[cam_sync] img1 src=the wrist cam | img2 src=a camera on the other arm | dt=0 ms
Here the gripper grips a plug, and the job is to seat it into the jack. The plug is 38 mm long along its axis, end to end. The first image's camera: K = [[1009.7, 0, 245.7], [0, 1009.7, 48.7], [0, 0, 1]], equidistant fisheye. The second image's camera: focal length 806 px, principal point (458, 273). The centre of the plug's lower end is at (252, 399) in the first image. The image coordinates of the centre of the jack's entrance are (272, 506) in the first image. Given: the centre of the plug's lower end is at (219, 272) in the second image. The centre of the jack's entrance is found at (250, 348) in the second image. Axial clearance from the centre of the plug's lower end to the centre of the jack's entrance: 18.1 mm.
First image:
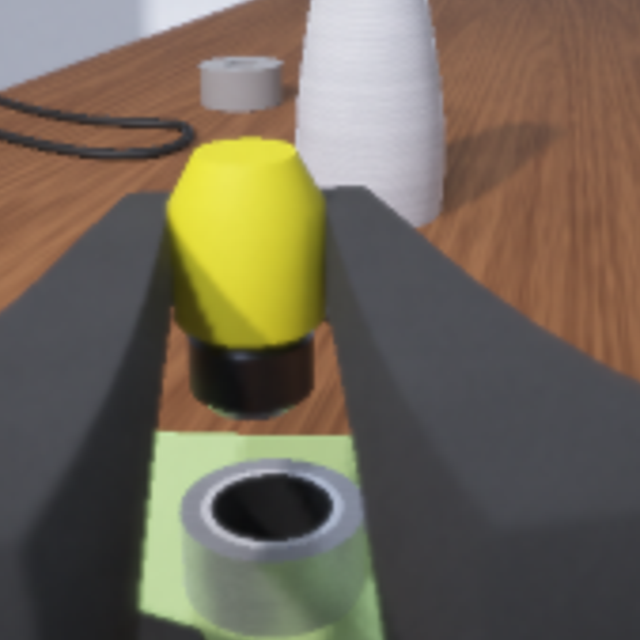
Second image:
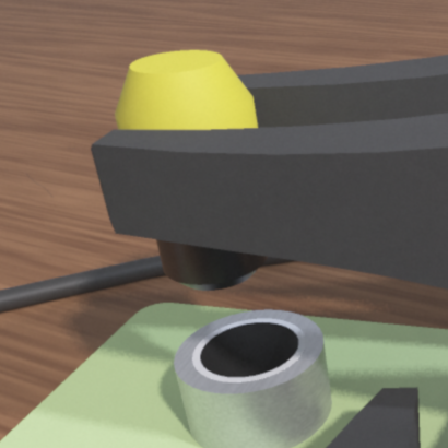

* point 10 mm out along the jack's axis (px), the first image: (270, 452)
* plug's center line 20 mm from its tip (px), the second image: (197, 168)
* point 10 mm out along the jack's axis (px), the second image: (241, 304)
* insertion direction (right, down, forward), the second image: [0.03, 0.87, 0.49]
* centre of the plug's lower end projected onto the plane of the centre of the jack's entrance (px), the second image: (235, 355)
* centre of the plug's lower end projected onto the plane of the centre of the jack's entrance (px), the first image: (255, 500)

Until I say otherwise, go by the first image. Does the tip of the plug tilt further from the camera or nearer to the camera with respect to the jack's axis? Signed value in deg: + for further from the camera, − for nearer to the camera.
0

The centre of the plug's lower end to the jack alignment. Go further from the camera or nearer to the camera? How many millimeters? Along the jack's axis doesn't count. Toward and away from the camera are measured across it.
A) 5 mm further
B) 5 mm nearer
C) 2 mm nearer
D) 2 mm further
C

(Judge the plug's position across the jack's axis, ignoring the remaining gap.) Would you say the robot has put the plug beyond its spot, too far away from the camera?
Yes

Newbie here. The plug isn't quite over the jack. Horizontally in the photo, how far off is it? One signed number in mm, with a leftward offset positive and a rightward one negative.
+2 mm

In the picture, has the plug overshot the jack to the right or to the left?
It has overshot to the left.
